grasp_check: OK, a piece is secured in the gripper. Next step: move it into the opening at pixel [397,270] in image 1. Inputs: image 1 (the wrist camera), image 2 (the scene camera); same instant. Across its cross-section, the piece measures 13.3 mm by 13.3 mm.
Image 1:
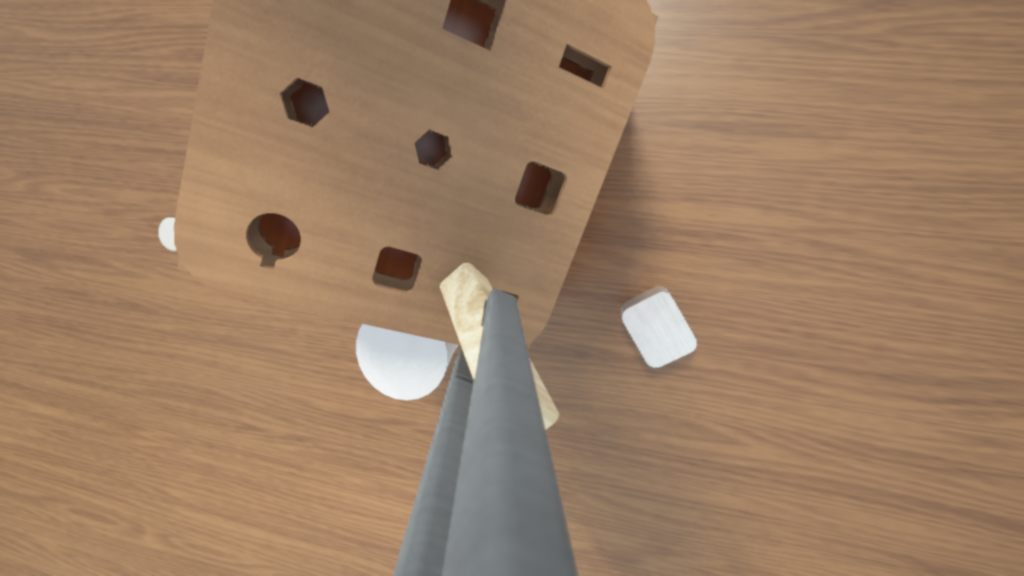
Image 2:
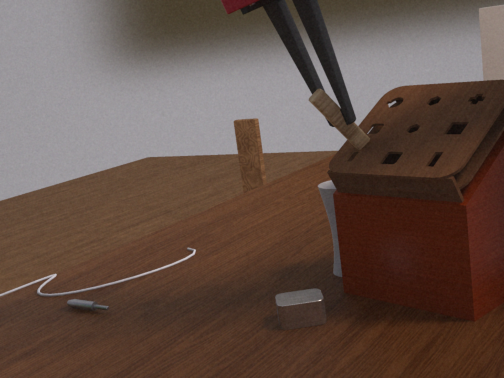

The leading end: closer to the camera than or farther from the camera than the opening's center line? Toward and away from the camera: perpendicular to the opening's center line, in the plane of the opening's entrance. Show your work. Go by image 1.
Image 1: leading end at (464, 283), opening at (397, 270)
Image 2: leading end at (362, 143), opening at (374, 128)
Let g be the gap along the axis, d the offset away from image 1's camera, and s the offset to the right in image 1
s ≈ 19.7 mm
In image 1 it looks 5.8 mm out along the axis: 0.29 g + 0.93 d - 0.22 s = 5.8
In image 2 it looks -6.5 mm out along the axis: 0.87 g + 0.11 d - 0.48 s = -6.5
Solving: g = 2.1 mm, d = 10.2 mm
Answer: Farther
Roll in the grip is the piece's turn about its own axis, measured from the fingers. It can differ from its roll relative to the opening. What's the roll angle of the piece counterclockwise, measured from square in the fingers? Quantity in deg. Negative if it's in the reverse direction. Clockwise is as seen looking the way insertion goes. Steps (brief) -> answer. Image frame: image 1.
Across its leading end, its midline runs from (451, 294) to (477, 271)
Square in the fingers, that would run from (457, 297) to (471, 268)
So it's rolled about 25° clockwise
Answer: -25
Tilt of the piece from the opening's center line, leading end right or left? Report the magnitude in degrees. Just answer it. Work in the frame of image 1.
1° left
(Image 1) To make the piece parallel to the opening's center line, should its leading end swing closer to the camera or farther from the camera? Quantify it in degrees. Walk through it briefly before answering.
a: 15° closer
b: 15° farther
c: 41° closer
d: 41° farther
Leading end at (464, 283)
20 mm back along its center line: (479, 318)
If it were straight, that would be at (474, 304)
The difference has a component of 15.9 px farther from the camera
At about 3.04 px/mm, that's 15.9 / 3.04 = 5.2 mm
Its tail end leans asin(5.2 / 20) = 15° that way, so its leading end points closer to the camera
Answer: b
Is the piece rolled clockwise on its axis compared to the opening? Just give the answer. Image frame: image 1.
Yes
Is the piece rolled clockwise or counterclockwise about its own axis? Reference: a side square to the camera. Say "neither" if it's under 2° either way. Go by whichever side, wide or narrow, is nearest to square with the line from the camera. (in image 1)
Counterclockwise
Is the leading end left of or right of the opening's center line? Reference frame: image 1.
Right
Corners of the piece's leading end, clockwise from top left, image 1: (439, 285), (466, 261), (488, 281), (462, 304)
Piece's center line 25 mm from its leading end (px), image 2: (344, 124)
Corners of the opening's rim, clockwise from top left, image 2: (372, 123), (385, 123), (377, 133), (364, 133)
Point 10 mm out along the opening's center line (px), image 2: (370, 119)
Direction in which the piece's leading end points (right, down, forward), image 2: [0.69, 0.61, 0.38]
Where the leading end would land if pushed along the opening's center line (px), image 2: (363, 145)
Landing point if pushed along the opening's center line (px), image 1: (463, 281)
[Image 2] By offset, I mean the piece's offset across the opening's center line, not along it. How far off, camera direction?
16.7 mm too close to the camera.
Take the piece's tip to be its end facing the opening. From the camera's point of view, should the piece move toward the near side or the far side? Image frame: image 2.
Toward the far side.
